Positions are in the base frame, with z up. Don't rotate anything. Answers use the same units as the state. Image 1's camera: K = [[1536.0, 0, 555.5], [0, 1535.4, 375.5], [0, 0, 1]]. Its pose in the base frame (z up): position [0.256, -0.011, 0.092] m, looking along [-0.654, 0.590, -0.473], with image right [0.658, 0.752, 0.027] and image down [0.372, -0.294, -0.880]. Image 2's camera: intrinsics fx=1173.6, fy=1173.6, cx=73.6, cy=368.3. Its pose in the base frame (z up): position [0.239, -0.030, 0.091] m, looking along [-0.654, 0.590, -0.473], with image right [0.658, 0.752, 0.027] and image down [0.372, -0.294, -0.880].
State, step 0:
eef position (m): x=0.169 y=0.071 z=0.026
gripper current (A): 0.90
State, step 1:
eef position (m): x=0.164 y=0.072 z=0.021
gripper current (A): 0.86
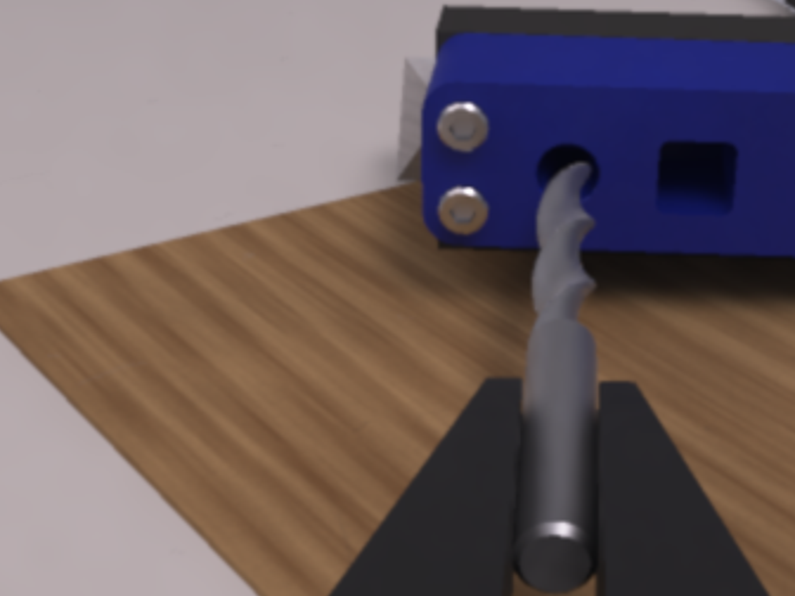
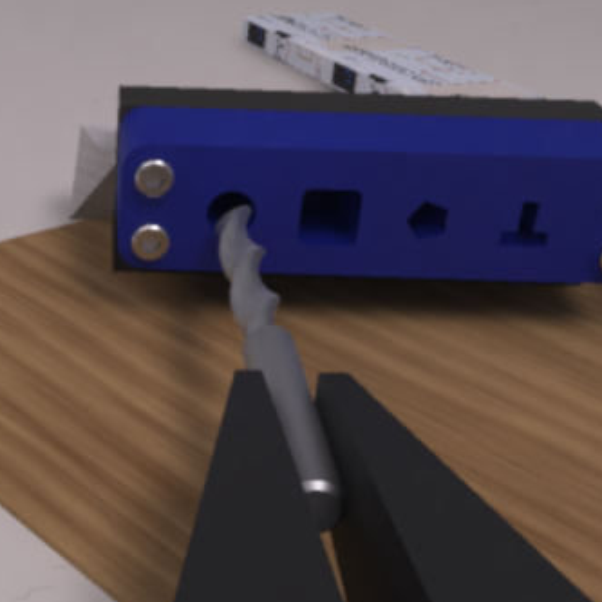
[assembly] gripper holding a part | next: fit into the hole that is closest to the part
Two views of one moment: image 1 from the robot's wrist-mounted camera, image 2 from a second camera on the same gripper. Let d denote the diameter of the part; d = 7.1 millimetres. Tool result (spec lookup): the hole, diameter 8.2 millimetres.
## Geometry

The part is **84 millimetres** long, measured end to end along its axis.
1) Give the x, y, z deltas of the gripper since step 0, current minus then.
x=-0.005 y=0.001 z=-0.005
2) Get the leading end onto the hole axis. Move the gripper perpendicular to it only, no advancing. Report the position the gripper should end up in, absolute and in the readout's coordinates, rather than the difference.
x=0.164 y=0.072 z=0.021
